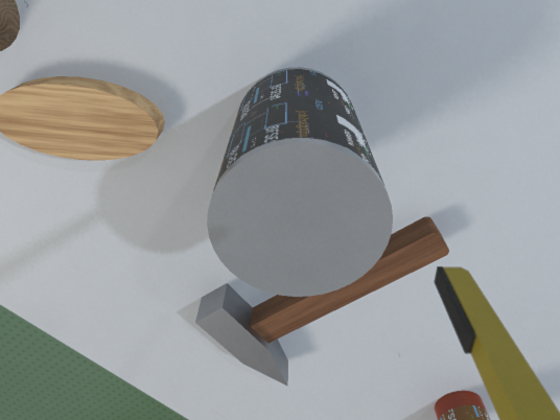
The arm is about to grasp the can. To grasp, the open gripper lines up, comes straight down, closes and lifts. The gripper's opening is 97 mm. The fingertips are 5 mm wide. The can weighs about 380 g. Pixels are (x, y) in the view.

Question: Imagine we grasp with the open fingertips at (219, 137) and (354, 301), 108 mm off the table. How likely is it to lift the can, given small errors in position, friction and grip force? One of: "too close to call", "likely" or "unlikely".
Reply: too close to call
